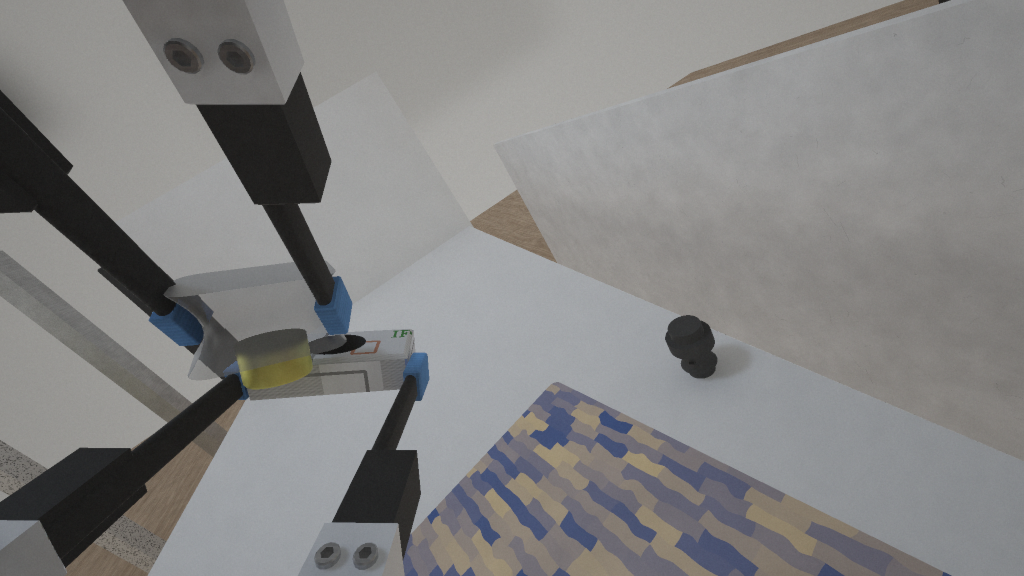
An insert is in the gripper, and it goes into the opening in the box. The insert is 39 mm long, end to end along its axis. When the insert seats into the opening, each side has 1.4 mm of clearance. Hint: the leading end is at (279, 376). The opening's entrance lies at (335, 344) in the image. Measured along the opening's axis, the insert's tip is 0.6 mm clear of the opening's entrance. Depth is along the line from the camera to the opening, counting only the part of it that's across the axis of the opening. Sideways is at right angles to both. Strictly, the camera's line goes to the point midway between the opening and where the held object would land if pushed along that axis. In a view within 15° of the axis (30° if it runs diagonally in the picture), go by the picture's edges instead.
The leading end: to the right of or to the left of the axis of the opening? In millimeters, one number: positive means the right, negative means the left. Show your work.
Leading end at (279, 376), opening at (335, 344)
Gap along the axis ≈ 0.6 mm
Pushed straight in, it lands at (280, 378)
Its miss has a component of 60.8 px to the left
Scale that way ≈ 2.84 px/mm
Offset = 60.8 / 2.84 = 21.4 mm
Final answer: -21.4
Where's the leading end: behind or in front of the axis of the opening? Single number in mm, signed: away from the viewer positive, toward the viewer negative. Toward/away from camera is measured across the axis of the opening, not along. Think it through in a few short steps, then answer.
Leading end at (279, 376), opening at (335, 344)
Gap along the axis ≈ 0.6 mm
Pushed straight in, it lands at (280, 378)
Its miss has a component of 20.6 px toward the viewer
Scale that way ≈ 1.14 px/mm
Offset = 20.6 / 1.14 = 18.1 mm
Final answer: -18.1
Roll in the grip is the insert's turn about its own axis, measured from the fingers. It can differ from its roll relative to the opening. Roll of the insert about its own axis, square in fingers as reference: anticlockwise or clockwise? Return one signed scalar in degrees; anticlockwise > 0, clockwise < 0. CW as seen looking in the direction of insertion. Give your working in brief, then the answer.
Across its leading end, its midline runs from (245, 385) to (311, 368)
Square in the fingers, that would run from (249, 379) to (309, 374)
So it's rolled about 25° anticlockwise
Final answer: 25
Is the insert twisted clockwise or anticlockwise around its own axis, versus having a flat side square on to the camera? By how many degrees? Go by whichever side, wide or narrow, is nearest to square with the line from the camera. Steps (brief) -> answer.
Across its leading end, its midline runs from (245, 385) to (311, 368)
Square to the camera, that would run from (245, 386) to (311, 368)
So it's rolled about 1° clockwise
Final answer: 1° clockwise
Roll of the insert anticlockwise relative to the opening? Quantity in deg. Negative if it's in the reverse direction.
25
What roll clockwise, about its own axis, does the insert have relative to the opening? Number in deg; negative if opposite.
-25
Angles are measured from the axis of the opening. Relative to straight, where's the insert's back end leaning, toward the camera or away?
It's leaning away from the camera.
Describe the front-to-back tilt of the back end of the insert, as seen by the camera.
Leaning away from the camera
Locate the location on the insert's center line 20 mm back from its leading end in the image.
(268, 326)
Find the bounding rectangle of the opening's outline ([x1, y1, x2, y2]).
[304, 334, 366, 354]
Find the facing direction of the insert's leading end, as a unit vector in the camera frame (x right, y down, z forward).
[0.02, 0.96, 0.28]
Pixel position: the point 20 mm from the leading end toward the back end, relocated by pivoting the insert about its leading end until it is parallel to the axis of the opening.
(268, 328)
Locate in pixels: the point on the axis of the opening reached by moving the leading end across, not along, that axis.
(335, 342)
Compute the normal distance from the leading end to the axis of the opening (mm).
28.0
